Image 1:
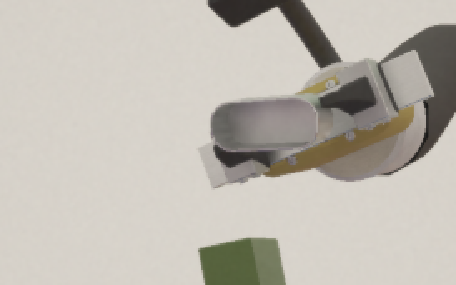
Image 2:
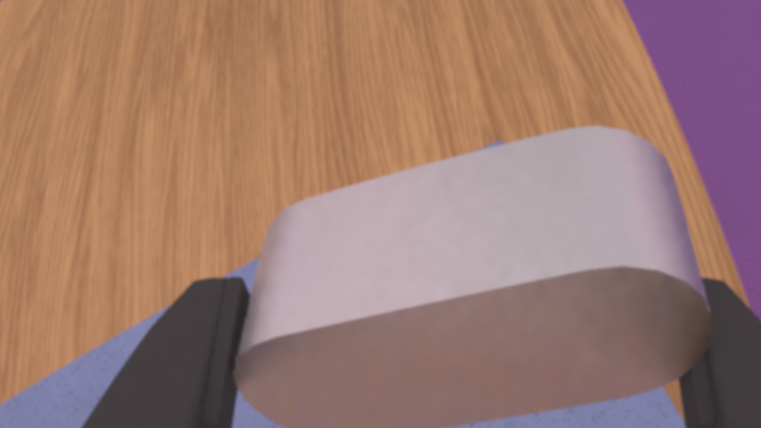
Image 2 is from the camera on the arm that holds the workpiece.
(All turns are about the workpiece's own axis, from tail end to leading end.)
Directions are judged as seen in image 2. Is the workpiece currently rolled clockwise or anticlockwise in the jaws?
Anticlockwise
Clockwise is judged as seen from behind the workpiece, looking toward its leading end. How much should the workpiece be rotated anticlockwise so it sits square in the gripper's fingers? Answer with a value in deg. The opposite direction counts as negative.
-19
